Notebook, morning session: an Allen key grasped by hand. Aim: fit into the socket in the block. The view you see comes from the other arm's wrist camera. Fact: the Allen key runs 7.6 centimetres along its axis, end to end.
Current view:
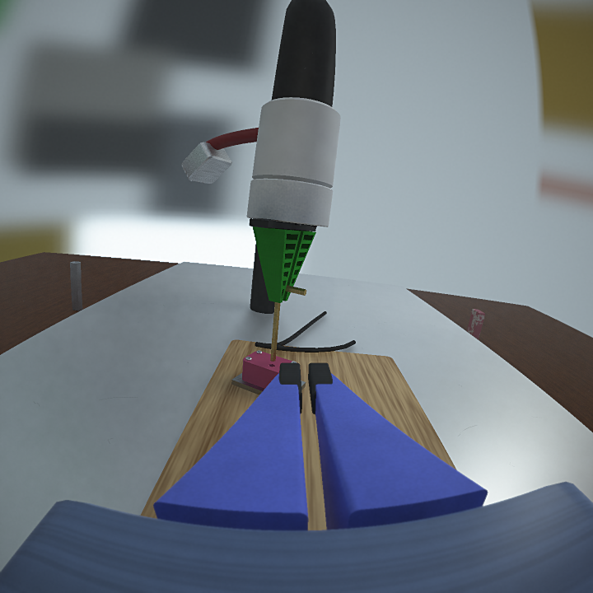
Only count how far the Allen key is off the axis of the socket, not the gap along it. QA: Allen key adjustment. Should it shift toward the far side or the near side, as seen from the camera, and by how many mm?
Near side, 3.6 mm
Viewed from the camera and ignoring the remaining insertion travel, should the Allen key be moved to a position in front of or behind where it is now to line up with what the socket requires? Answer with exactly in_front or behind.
in_front
